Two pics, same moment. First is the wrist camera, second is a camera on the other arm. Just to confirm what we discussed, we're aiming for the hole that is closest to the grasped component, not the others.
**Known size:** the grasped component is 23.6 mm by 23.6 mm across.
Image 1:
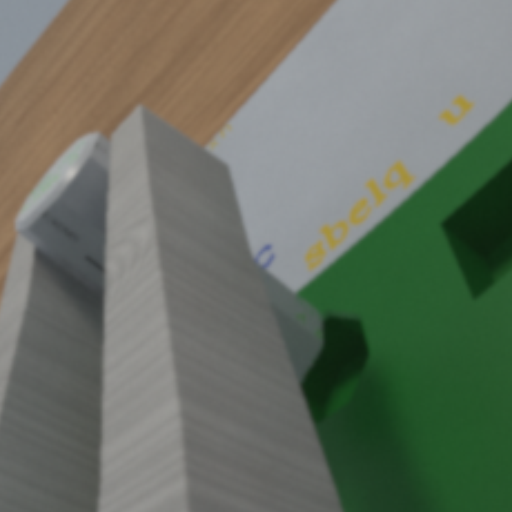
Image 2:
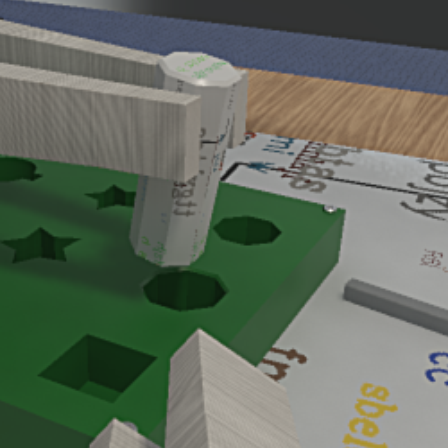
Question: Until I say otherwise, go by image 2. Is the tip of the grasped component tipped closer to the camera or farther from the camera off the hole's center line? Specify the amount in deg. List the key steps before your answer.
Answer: If it were straight, the grasped component would be seen about 63° from end-on
It's seen about 58° from end-on
Its back end leans 63 - 58 = 5° closer to the camera, so its tip points farther from the camera
=> Farther, 5°

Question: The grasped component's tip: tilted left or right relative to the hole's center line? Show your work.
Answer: Tip at (165, 248)
50 mm back along its center line: (191, 111)
If it were straight, that would be at (169, 104)
The difference has a component of 22.7 px right
At about 3.26 px/mm, that's 22.7 / 3.26 = 7.0 mm
Its back end leans asin(7.0 / 50) = 8° that way, so its tip points left
=> Left

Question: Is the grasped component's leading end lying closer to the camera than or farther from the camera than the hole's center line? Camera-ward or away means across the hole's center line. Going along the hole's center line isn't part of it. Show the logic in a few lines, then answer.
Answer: Image 2: tip at (165, 248), hole at (184, 287)
Image 1: tip at (285, 360), hole at (318, 367)
Let g be the gap along the axis, d the offset away from image 2's camera, and s the offset to the right in image 2
s ≈ -6.8 mm
In image 2 it looks 13.2 mm out along the axis: 0.87 g + 0.5 d + 0.01 s = 13.2
In image 1 it looks 2.3 mm across the axis (down is positive): 0.99 d - 0.12 s = 2.3
Solving: g = 14.4 mm, d = 1.5 mm
=> Farther

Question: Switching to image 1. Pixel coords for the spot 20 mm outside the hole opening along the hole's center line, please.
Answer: (257, 333)

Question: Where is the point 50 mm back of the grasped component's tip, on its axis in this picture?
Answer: (108, 223)

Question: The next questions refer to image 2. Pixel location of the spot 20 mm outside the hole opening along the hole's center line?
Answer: (186, 236)

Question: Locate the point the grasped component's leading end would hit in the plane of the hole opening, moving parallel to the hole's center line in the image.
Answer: (164, 285)

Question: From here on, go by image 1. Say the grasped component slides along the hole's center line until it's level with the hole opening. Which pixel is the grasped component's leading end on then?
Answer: (329, 385)

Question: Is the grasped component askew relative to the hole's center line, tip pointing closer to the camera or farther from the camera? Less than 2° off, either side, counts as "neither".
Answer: Closer

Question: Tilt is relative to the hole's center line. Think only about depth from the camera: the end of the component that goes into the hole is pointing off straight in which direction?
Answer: Toward the camera

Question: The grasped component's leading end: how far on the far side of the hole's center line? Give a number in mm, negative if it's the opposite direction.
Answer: -6.6

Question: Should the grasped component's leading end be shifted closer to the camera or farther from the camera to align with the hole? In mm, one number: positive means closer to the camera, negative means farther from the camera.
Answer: -6.6
